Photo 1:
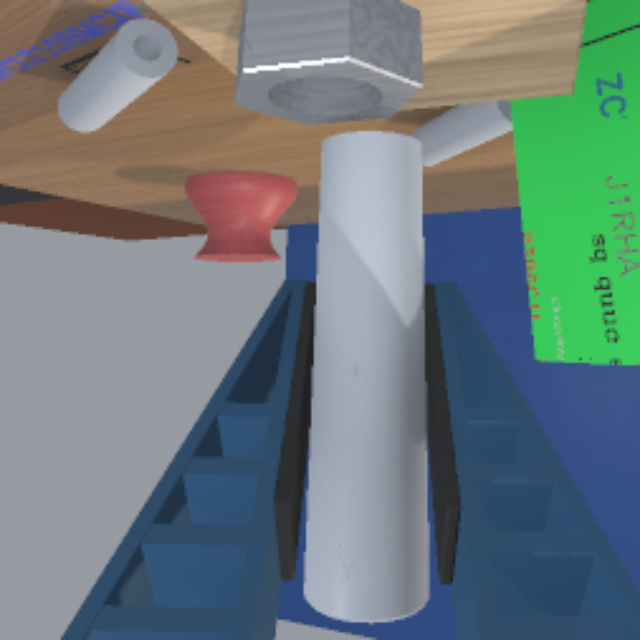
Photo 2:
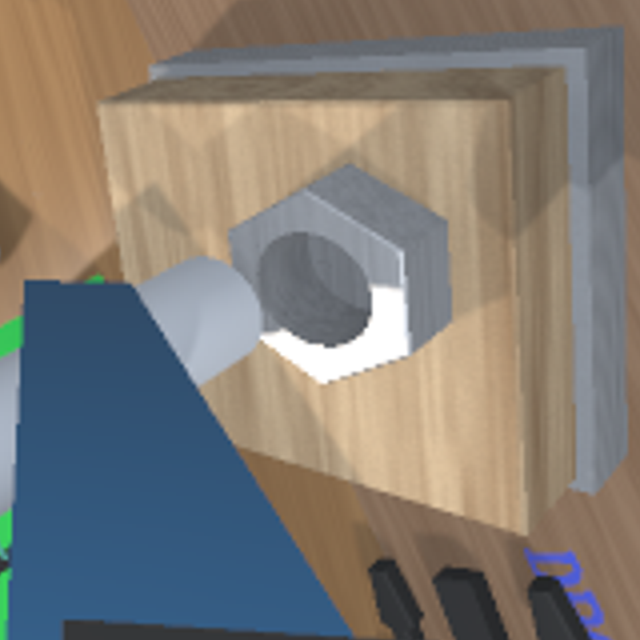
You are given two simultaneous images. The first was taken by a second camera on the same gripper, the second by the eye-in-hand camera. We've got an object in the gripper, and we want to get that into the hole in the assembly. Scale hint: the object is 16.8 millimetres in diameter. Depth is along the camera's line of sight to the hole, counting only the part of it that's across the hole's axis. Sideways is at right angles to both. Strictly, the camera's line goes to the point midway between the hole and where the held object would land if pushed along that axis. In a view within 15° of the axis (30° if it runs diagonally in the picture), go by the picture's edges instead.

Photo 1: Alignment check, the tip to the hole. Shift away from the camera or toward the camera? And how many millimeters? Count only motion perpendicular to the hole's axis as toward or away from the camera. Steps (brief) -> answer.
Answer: Photo 1: tip at [371, 145], hole at [325, 97]
Photo 2: tip at [213, 308], hole at [312, 290]
Let g be the gap along the axis, d the offset away from photo 1's camera, and s the offset to the right in photo 1
s ≈ 7.4 mm
In photo 1 it looks 8.0 mm out along the axis: 0.94 g + 0.34 d - 0.01 s = 8.0
In photo 2 it looks -5.9 mm across the axis (down is positive): -0.81 d + 0.58 s = -5.9
Solving: g = 4.0 mm, d = 12.6 mm
=> 12.6 mm toward
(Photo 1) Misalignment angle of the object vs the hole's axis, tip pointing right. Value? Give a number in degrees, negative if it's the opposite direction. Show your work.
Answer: Tip at [371, 145]
50 mm back along its center line: [367, 487]
If it were straight, that would be at [376, 487]
The difference has a component of 8.9 px left
At about 7.09 px/mm, that's 8.9 / 7.09 = 1.3 mm
Its rear end leans asin(1.3 / 50) = 1° that way, so its tip points right
=> +1
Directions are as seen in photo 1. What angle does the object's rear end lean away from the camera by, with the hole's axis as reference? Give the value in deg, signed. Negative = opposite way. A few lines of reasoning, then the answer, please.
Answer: If it were straight, the object would be seen about 75° from end-on
It's seen about 75° from end-on
Its rear end leans 75 - 75 = 0°
=> 0
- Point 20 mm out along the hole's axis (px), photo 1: [323, 230]
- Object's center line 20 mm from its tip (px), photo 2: [129, 357]
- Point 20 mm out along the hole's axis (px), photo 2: [230, 345]
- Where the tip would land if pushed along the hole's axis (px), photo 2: [228, 298]
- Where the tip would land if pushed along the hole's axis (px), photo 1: [371, 122]
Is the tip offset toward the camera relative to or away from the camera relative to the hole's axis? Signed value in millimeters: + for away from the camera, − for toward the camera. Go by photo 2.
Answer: +13.5
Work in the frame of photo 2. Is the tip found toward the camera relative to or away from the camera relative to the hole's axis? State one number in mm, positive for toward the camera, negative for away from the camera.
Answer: -13.5
